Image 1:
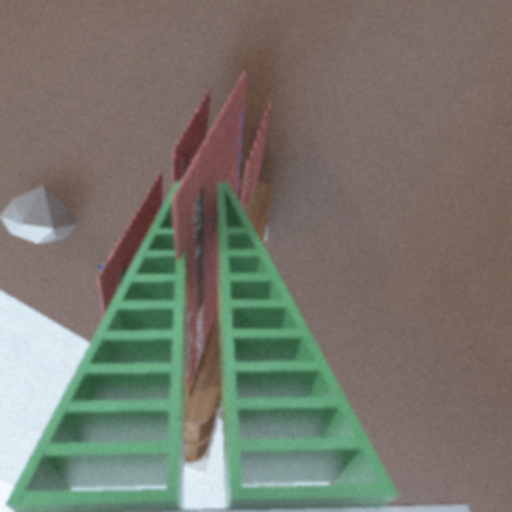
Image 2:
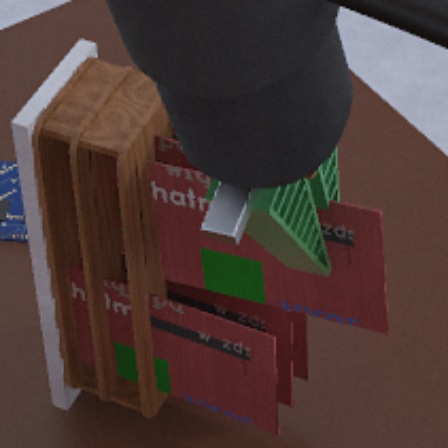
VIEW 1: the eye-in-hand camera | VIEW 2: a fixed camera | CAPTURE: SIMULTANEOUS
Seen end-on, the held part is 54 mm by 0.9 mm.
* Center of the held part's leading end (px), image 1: (211, 325)
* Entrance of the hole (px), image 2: (141, 215)
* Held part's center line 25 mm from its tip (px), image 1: (211, 285)
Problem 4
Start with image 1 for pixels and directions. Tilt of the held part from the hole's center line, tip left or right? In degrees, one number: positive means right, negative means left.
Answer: +3
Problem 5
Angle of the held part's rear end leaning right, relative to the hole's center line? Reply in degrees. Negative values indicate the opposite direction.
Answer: -3
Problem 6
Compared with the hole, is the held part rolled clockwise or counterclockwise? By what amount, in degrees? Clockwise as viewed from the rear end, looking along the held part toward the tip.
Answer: 3° clockwise
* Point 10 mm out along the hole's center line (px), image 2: (165, 223)
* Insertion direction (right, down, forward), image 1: [-0.08, 0.68, 0.73]
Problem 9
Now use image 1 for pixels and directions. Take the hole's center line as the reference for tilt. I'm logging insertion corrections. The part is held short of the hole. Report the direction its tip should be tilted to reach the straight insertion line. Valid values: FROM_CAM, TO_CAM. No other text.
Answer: TO_CAM
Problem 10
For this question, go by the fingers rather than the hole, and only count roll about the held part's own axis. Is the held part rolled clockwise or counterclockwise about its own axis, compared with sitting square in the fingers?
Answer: Clockwise
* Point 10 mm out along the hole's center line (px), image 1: (211, 319)
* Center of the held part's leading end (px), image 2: (156, 220)
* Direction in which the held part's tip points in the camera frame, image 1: [-0.02, 0.63, 0.78]
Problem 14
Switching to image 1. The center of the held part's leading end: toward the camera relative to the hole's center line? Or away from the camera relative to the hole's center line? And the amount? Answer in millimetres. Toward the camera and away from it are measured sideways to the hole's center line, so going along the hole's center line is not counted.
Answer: 0 mm
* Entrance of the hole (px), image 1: (209, 334)
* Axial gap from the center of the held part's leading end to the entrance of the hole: 6 mm
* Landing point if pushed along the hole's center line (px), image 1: (210, 334)
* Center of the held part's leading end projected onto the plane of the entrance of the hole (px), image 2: (141, 215)
